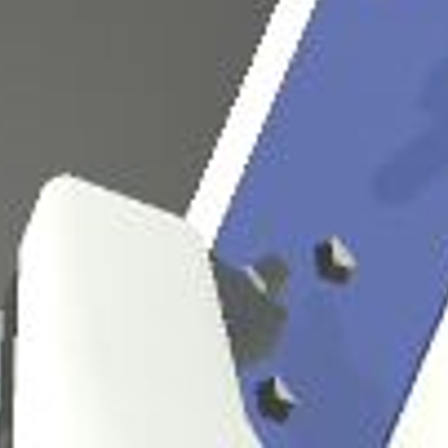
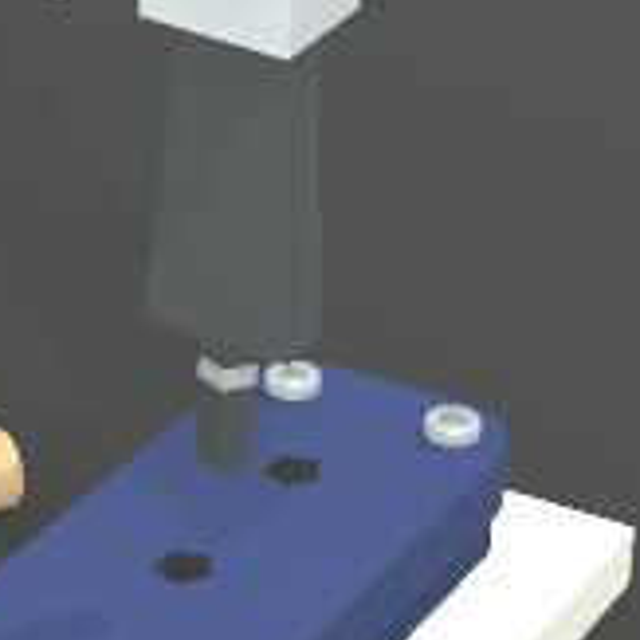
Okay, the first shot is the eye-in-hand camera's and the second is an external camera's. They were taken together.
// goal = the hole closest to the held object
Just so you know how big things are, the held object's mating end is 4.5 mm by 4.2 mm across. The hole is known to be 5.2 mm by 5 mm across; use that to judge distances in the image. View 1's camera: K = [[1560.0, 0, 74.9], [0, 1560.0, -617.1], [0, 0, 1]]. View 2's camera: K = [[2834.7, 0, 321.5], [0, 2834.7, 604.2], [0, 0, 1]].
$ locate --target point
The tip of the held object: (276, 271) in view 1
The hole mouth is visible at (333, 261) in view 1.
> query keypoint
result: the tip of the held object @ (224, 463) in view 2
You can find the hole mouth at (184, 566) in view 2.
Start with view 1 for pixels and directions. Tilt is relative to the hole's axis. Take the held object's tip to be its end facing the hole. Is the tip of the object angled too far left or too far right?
Too far right
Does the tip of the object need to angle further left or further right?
Further left
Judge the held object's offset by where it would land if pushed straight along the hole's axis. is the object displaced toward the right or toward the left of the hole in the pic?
toward the left
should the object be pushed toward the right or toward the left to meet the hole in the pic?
toward the right
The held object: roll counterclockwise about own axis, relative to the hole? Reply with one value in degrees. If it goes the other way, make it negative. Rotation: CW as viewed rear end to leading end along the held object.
1
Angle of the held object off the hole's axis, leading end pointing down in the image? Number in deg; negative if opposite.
3
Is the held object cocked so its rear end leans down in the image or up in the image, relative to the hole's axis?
up
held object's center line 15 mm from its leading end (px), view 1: (220, 302)
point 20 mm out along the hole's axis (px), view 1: (273, 313)
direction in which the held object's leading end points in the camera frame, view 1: [0.51, 0.25, 0.83]
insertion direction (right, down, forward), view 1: [0.47, 0.20, 0.86]
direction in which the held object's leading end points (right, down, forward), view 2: [-0.07, 0.80, 0.59]
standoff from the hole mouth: 0.0105 m
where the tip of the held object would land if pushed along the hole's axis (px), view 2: (223, 576)
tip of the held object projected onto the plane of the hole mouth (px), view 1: (307, 246)
